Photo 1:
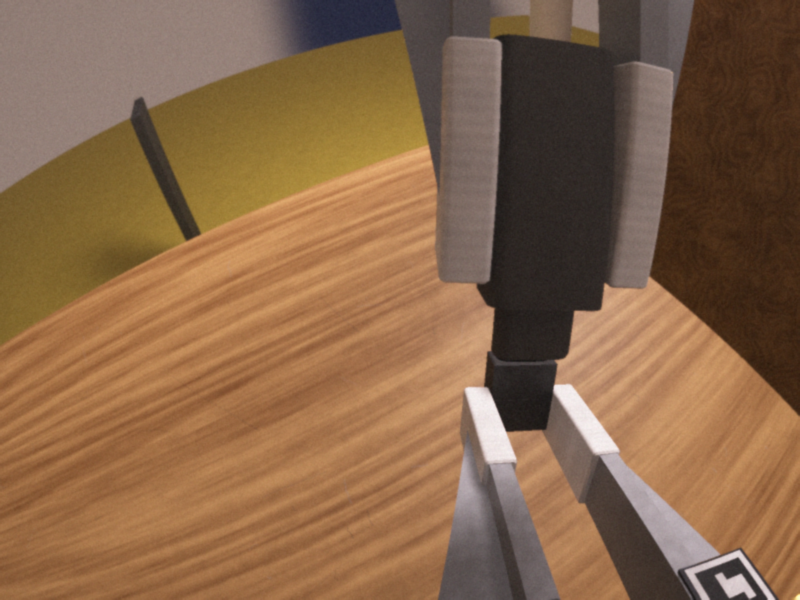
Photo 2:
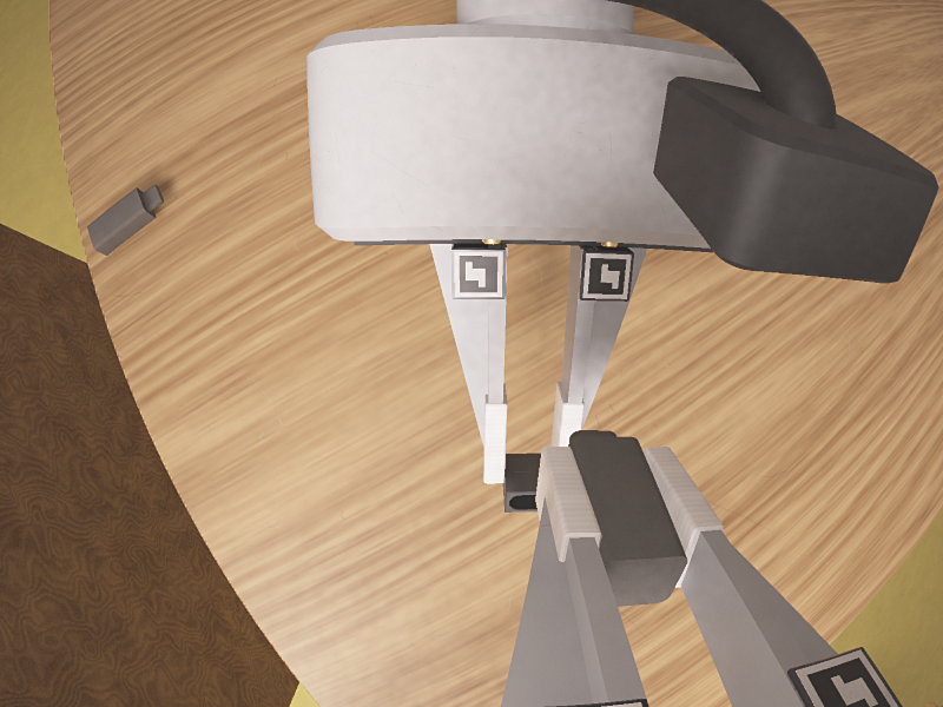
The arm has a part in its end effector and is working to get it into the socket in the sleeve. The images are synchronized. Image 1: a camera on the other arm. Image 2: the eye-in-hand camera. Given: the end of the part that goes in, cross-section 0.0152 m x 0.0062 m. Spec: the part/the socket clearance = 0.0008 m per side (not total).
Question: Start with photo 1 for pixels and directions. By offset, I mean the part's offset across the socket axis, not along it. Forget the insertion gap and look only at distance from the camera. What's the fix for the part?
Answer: Move it away from the camera.

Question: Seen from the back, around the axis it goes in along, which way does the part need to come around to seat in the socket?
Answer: Counterclockwise

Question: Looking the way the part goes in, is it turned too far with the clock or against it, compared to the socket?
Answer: With it

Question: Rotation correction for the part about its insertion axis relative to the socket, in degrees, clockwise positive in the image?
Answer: -2
